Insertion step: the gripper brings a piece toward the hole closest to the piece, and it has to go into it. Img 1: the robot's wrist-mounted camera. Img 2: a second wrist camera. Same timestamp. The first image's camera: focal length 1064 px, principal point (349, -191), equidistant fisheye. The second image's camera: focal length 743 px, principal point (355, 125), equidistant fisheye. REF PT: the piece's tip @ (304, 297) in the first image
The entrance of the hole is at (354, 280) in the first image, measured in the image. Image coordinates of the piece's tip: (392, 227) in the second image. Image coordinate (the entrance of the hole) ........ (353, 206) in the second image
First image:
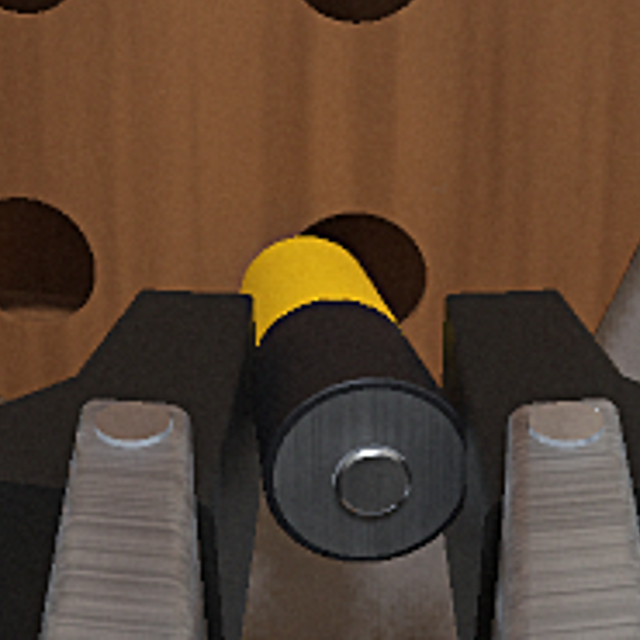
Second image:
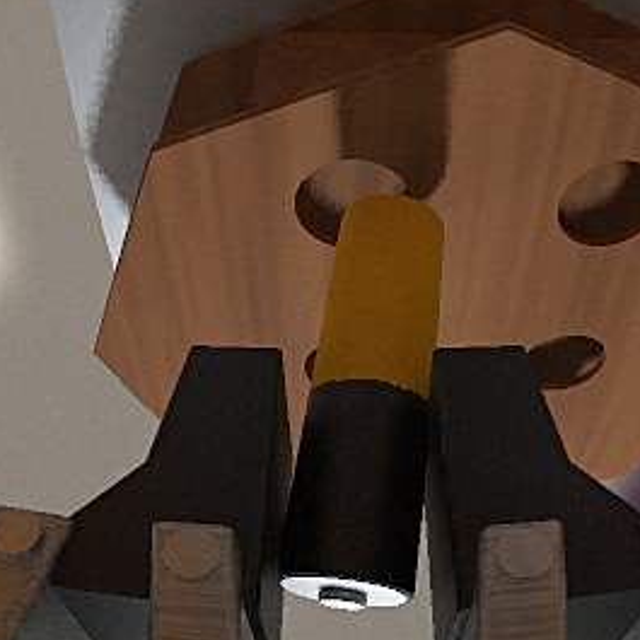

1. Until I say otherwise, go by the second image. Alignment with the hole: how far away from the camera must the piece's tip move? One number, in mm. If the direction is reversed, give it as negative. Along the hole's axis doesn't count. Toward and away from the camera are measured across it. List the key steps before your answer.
The second image: leading end at (392, 227), hole at (353, 206)
The first image: leading end at (304, 297), hole at (354, 280)
Let g be the gap along the axis, d the offset away from the second image's camera, and s the offset to the right in the second image
s ≈ 5.5 mm
In the second image it looks 2.9 mm out along the axis: 0.65 g + 0.76 d - 0.03 s = 2.9
In the first image it looks 1.9 mm out along the axis: 0.36 g - 0.93 d + 0.01 s = 1.9
Solving: g = 4.8 mm, d = -0.1 mm
So: 0.1

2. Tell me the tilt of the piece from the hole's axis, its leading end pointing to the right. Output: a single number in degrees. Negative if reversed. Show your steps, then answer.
Leading end at (392, 227)
50 mm back along its center line: (343, 593)
If it were straight, that would be at (409, 578)
The difference has a component of 66.8 px to the left
At about 10.3 px/mm, that's 66.8 / 10.3 = 6.5 mm
Its tail end leans asin(6.5 / 50) = 7° that way, so its leading end points to the right
So: 7

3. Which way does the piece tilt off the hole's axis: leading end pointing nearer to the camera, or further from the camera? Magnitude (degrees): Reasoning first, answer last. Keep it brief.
If it were straight, the piece would be seen about 42° from end-on
It's seen about 50° from end-on
Its tail end leans 50 - 42 = 8° further from the camera, so its leading end points nearer to the camera
So: 8 degrees nearer
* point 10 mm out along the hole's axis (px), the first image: (354, 312)
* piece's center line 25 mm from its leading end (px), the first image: (329, 365)
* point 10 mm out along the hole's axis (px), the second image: (352, 255)
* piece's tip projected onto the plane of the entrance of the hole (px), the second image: (391, 204)
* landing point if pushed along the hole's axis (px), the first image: (306, 282)

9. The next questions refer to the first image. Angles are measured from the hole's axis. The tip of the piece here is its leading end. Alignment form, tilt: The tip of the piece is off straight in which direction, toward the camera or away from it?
The tip is off straight by 8° away from the camera.

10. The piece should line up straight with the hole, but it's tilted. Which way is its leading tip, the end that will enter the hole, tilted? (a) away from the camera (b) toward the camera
a
